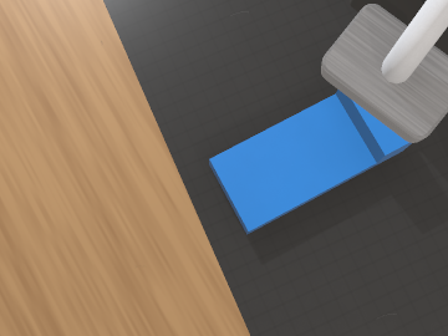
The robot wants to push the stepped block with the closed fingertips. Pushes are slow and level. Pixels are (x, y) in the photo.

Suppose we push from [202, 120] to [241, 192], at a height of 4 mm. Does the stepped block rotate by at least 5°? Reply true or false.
true

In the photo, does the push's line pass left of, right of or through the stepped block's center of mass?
Left of it

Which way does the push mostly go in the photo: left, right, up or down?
down
